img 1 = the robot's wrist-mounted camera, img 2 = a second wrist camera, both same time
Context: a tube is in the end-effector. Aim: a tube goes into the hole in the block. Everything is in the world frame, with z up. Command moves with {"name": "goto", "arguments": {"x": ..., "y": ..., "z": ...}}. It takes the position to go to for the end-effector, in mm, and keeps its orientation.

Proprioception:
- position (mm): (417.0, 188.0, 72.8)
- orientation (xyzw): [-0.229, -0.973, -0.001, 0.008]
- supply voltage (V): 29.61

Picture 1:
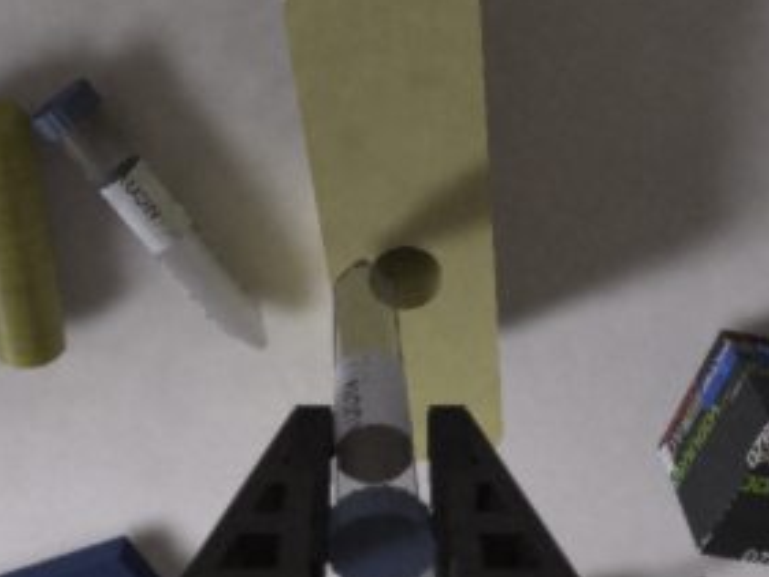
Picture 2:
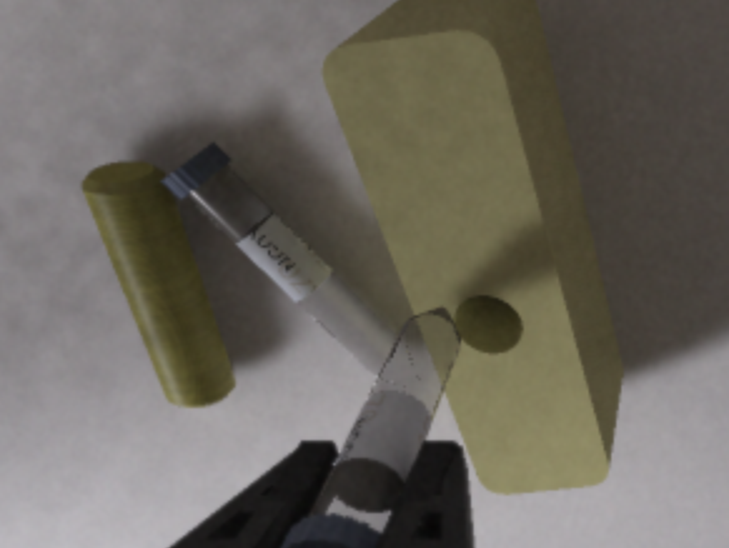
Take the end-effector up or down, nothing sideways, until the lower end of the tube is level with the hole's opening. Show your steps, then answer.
Now at (417.0, 188.0, 72.8)
Move by (0.0, 0.0, -2.2)
x: 417.0 + 0.0 = 417.0
y: 188.0 + 0.0 = 188.0
z: 72.8 - 2.2 = 70.6
So: {"name": "goto", "arguments": {"x": 417.0, "y": 188.0, "z": 70.6}}
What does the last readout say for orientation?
[-0.229, -0.973, -0.001, 0.008]
